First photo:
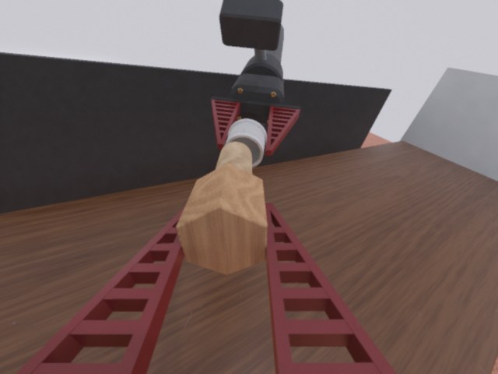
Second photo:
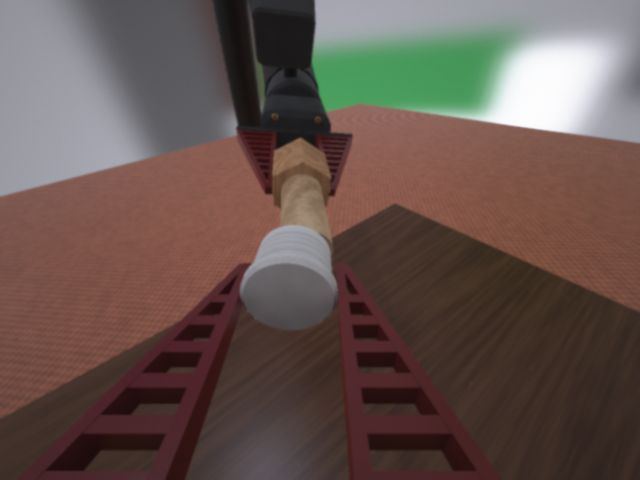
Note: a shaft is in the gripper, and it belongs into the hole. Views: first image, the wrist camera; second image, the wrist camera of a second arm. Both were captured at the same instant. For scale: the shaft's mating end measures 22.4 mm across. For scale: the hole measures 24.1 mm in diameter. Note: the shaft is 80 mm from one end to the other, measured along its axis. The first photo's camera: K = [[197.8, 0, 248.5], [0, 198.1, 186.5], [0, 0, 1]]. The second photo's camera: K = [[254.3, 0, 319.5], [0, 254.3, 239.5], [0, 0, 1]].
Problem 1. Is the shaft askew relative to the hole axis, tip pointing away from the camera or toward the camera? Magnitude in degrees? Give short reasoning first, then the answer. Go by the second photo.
Tip at (306, 252)
50 mm back along its center line: (301, 189)
If it were straight, that would be at (310, 203)
The difference has a component of 13.6 px toward the camera
At about 1.63 px/mm, that's 13.6 / 1.63 = 8.3 mm
Its tail end leans asin(8.3 / 50) = 10° that way, so its tip points away from the camera
Answer: Away, 10 degrees
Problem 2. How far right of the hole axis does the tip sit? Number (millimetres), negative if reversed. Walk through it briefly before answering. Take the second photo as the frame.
Tip at (306, 252), hole at (294, 256)
Gap along the axis ≈ 4.7 mm
Pushed straight in, it lands at (306, 258)
Its miss has a component of 11.6 px right
Scale that way ≈ 2.5 px/mm
Offset = 11.6 / 2.5 = 4.6 mm
Answer: +4.6
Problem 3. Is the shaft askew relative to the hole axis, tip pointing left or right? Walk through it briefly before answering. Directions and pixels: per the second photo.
Tip at (306, 252)
50 mm back along its center line: (301, 189)
If it were straight, that would be at (310, 203)
The difference has a component of 10.8 px left
At about 1.74 px/mm, that's 10.8 / 1.74 = 6.2 mm
Its tail end leans asin(6.2 / 50) = 7° that way, so its tip points right
Answer: Right
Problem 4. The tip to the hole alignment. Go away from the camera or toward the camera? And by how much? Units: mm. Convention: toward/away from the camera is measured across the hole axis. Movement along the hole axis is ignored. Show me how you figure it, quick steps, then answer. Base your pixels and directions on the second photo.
The second photo: tip at (306, 252), hole at (294, 256)
The first photo: tip at (236, 157), hole at (243, 153)
Let g be the gap along the axis, d the offset away from the second photo's camera, and s the offset to the right in the second photo
s ≈ 4.6 mm
In the second photo it looks 2.6 mm out along the axis: 0.58 g - 0.81 d + 0.03 s = 2.6
In the first photo it looks 4.0 mm out along the axis: 0.55 g + 0.8 d + 0.24 s = 4.0
Solving: g = 4.7 mm, d = 0.4 mm
Answer: Toward, 0.4 mm
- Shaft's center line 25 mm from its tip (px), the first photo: (233, 173)
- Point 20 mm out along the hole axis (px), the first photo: (239, 169)
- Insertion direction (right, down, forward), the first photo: [0.12, -0.67, 0.74]
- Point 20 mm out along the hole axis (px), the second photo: (298, 231)
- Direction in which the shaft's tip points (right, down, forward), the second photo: [0.10, 0.67, -0.74]
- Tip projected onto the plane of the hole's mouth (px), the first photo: (237, 153)
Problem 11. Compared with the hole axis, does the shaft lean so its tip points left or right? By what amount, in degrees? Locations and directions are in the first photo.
Left, 4 degrees
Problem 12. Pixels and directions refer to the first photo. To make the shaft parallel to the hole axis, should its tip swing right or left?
Right
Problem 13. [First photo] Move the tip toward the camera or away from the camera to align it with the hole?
Toward
